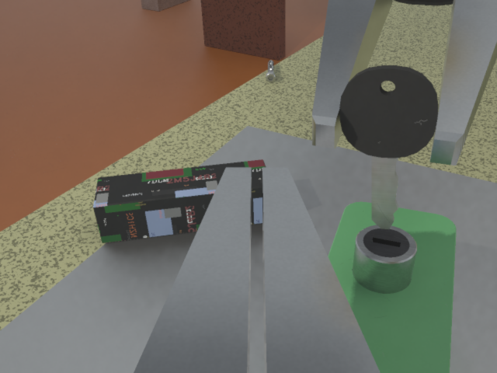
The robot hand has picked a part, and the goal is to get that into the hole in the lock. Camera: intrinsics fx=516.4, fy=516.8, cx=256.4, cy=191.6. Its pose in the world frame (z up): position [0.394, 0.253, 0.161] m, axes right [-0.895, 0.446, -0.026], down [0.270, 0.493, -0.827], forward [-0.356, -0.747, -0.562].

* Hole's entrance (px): [386, 242]
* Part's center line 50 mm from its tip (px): [388, 69]
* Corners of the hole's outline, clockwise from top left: [372, 237], [400, 242], [399, 247], [371, 242]
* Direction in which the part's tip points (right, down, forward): [0.11, 0.85, 0.51]
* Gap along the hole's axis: 0.5 cm
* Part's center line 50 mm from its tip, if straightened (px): [407, 72]
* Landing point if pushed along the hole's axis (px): [383, 239]

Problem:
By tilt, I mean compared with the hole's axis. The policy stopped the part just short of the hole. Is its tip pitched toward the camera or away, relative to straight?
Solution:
Its tip is pitched toward the camera.

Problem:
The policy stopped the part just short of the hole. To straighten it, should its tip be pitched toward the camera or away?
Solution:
Its tip should be pitched away from the camera.

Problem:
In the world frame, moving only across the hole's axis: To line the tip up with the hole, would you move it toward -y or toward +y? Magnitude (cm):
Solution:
+y, 0.2 cm

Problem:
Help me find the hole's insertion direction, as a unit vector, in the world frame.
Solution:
[0.00, 0.00, -1.00]

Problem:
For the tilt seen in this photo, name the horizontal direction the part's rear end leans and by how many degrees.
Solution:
Left, 6°

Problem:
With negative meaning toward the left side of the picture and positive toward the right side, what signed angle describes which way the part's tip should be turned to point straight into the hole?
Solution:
-6°

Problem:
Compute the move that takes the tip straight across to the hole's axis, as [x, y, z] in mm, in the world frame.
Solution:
[0.2, 1.5, 0.0]

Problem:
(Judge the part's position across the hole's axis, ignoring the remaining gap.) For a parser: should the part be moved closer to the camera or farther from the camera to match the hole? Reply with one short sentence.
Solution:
It should be moved closer to the camera.

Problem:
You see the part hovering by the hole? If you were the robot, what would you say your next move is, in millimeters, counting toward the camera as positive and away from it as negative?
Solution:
+1 mm
